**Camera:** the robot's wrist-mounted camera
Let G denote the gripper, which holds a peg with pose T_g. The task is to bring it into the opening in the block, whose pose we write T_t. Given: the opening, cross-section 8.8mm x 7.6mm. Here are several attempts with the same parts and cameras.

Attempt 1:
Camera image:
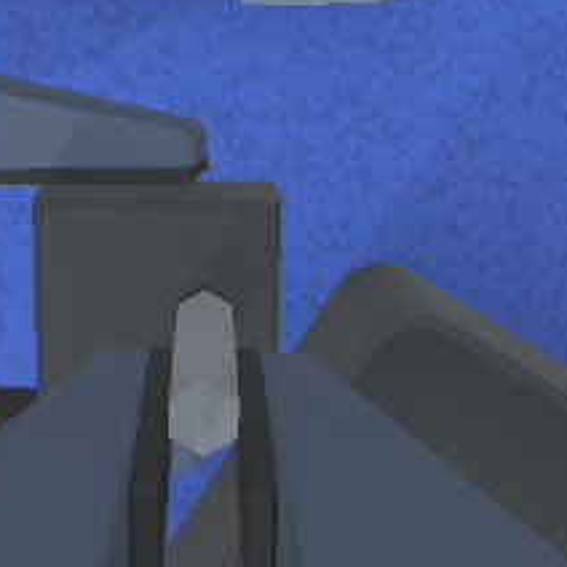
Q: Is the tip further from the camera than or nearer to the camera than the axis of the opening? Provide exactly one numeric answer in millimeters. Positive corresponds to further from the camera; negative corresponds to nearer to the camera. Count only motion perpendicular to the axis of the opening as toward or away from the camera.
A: 0.0

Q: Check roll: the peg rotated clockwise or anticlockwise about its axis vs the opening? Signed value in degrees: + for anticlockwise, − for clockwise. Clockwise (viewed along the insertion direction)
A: 0.0

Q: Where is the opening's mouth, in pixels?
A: (204, 319)

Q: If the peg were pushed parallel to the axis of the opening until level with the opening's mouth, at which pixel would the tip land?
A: (204, 319)

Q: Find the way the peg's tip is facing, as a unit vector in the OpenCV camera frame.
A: [-0.01, -0.24, 0.97]

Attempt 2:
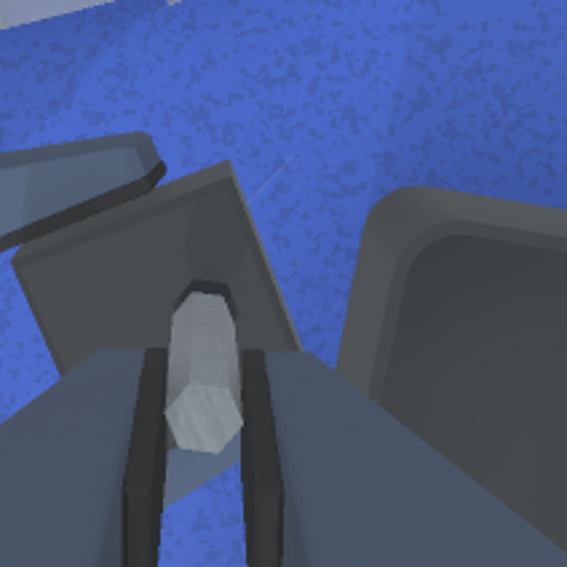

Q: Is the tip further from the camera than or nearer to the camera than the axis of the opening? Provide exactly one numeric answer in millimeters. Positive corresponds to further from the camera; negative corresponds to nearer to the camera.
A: -0.1

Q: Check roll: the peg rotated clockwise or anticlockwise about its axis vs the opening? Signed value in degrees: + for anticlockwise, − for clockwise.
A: 0.0

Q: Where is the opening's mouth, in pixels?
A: (206, 309)

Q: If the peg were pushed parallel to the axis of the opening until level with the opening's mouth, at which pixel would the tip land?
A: (203, 308)

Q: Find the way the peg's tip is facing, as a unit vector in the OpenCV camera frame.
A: [-0.01, -0.24, 0.97]

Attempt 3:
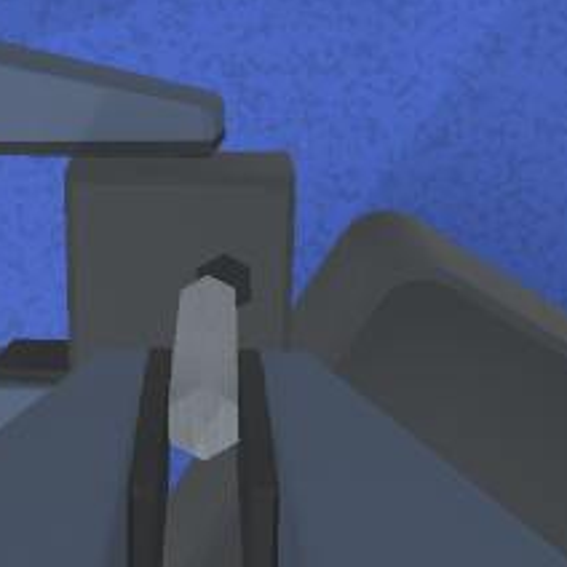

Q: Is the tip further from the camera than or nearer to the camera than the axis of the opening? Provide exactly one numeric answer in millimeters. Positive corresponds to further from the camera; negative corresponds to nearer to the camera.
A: -1.7

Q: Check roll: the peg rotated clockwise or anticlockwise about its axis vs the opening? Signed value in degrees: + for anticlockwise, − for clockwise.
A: +3.2

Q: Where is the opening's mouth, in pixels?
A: (224, 284)

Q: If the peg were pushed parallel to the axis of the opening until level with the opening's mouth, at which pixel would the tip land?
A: (208, 273)

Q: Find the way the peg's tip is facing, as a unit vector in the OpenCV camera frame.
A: [0.01, -0.31, 0.95]

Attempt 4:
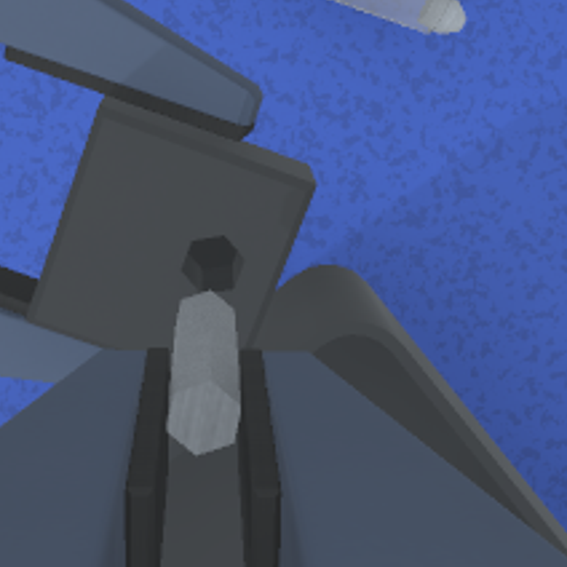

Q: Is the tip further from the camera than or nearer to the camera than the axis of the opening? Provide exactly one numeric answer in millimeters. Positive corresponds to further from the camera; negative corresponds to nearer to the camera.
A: +3.6

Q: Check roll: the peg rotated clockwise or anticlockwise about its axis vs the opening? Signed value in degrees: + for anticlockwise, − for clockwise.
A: +9.0

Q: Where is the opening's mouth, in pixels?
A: (213, 265)

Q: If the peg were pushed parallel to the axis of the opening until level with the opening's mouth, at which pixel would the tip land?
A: (205, 290)

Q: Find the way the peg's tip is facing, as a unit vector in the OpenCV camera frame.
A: [-0.01, -0.24, 0.97]

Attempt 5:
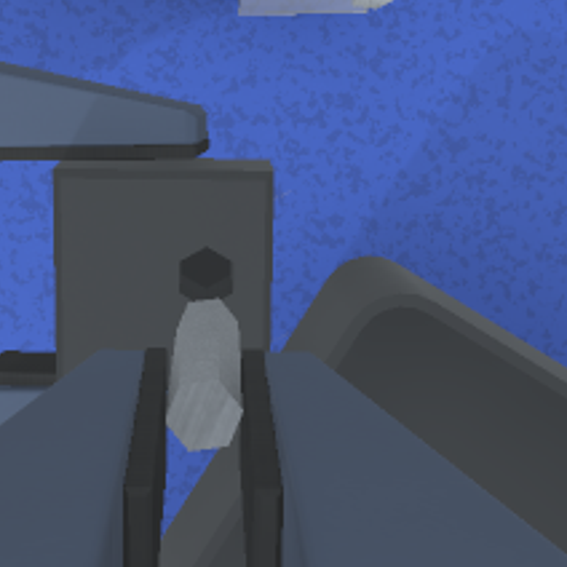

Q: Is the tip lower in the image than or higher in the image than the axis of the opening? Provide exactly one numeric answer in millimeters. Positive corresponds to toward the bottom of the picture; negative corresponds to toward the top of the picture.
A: +2.3

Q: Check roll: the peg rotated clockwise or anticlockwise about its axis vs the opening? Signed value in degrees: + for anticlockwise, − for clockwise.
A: -21.2

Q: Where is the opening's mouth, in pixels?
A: (206, 277)

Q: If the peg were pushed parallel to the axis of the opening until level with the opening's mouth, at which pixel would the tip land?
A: (207, 293)

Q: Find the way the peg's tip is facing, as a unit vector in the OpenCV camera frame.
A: [0.00, -0.21, 0.98]

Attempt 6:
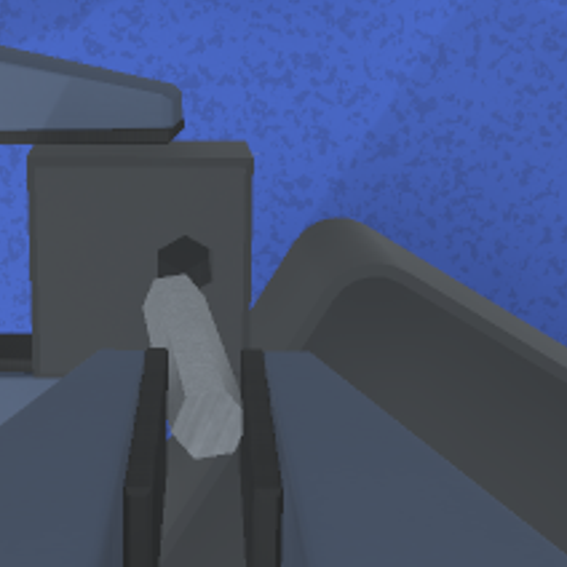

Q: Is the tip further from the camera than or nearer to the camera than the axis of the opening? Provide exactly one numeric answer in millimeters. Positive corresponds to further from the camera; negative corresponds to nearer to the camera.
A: -0.2

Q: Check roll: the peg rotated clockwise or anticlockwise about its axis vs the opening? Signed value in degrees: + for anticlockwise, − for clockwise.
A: -21.7

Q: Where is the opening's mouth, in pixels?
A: (184, 266)

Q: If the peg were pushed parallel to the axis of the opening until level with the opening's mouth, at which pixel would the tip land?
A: (171, 266)

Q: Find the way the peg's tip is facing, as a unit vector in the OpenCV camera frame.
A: [-0.13, -0.32, 0.94]

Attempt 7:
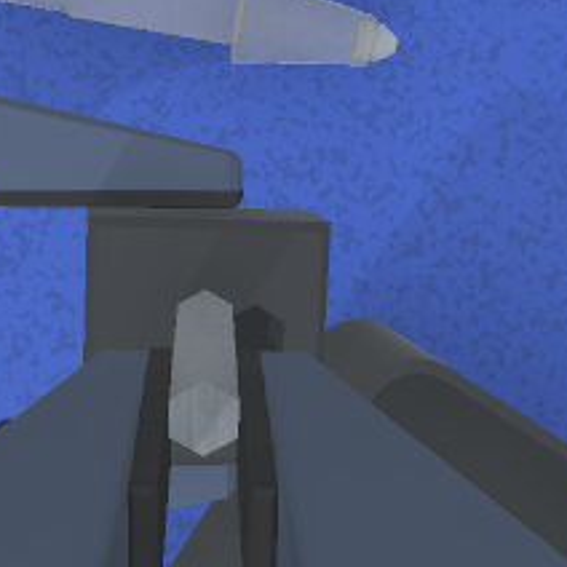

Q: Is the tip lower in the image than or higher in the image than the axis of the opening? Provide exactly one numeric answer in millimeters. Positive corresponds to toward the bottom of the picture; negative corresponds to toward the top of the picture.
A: -2.7

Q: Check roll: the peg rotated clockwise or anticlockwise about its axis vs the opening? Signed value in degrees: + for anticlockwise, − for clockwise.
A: +1.9

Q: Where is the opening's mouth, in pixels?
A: (253, 338)

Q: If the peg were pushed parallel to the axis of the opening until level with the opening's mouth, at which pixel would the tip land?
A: (204, 318)

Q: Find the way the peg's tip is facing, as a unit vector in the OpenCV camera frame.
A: [-0.01, -0.24, 0.97]

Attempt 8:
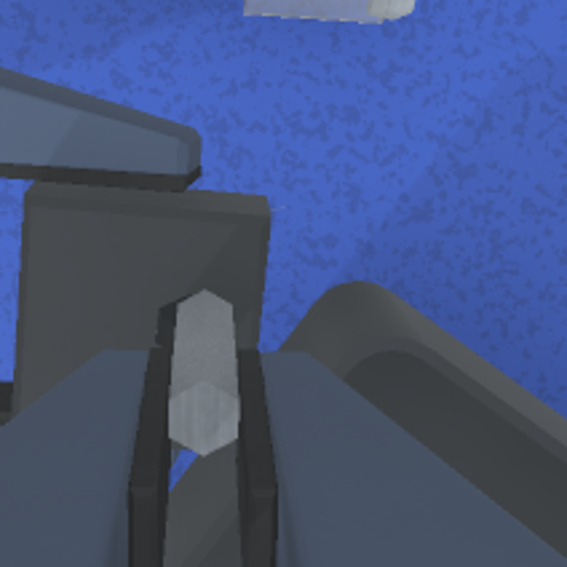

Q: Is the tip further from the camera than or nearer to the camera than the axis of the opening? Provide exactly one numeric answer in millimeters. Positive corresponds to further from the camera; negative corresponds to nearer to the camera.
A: -1.3

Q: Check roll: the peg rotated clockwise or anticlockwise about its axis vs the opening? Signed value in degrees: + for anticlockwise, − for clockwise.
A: +4.6

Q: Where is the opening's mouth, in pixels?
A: (186, 328)

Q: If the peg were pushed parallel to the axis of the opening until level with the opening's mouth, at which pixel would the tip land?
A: (204, 319)

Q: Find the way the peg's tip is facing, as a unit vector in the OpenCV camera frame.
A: [-0.01, -0.24, 0.97]
